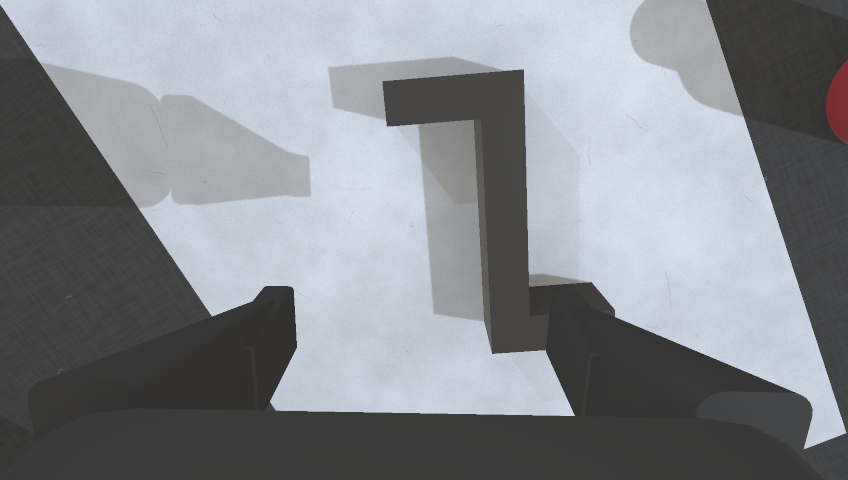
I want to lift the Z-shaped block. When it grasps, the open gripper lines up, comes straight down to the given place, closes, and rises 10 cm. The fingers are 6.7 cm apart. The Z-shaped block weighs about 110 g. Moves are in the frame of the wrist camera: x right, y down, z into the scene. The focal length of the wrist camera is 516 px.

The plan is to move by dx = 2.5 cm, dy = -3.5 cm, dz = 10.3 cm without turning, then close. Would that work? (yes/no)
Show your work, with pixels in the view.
Open fingertips: [403, 208] and [547, 211]
Their height above the table: 1.0 cm
Way in: clear.
The fingers overlap it by 2.4 cm from their tips.
Width at the pads: 1.7 cm
Once gripped, the pads press on it head-on.
Weight: about 110 g
Center of mass: [501, 213], 0.1 cm horizontally from the middle of where it's gripped
The pads can hold that.
Answer: yes

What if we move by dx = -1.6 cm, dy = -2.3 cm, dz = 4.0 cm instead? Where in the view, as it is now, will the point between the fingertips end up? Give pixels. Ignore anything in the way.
[376, 234]

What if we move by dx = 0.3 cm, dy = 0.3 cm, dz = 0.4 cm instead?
[431, 327]

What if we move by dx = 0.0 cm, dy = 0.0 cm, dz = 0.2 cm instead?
[422, 319]

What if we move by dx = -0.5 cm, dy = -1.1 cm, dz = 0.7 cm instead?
[403, 276]

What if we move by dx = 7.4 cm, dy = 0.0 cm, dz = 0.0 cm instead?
[700, 320]

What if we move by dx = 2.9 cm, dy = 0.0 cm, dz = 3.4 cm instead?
[510, 304]

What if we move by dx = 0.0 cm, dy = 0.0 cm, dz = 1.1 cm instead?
[420, 314]
